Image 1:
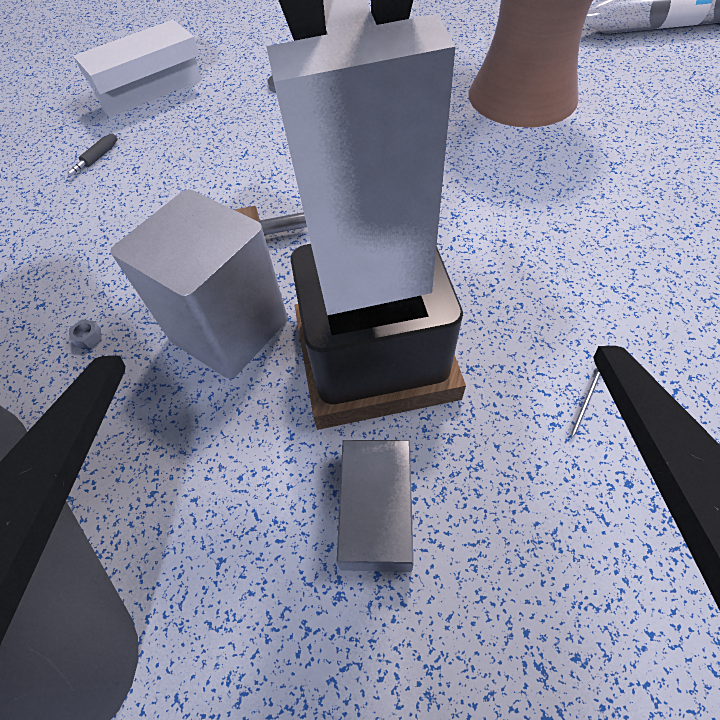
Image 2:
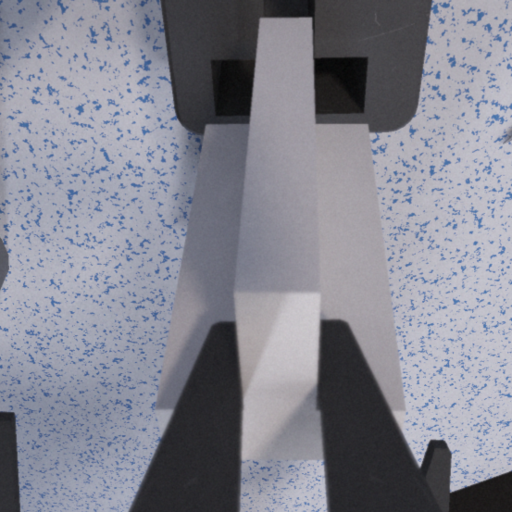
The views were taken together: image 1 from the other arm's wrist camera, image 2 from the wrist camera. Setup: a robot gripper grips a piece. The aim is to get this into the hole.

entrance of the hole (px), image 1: (370, 288)
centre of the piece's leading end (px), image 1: (368, 263)
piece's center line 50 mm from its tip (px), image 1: (357, 135)
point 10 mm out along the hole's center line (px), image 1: (369, 271)
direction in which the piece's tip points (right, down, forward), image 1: [0.07, 0.49, 0.87]
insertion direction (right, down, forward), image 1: [0.05, 0.53, 0.85]
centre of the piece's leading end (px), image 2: (286, 102)
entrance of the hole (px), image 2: (289, 39)
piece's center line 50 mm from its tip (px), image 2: (282, 255)
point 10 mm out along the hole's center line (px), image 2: (290, 57)
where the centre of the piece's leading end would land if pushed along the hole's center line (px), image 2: (284, 63)
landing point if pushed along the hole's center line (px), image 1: (370, 300)
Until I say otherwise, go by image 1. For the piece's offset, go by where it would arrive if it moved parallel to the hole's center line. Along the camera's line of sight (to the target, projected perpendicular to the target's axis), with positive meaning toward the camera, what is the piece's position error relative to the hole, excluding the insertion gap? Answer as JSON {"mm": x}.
{"mm": 5.7}
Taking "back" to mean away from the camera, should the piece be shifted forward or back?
back
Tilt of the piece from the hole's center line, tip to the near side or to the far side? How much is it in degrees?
far side, 3°
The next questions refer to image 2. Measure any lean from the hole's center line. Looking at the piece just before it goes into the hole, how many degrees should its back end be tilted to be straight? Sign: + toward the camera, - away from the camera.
+2°
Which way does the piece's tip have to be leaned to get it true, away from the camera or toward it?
Away
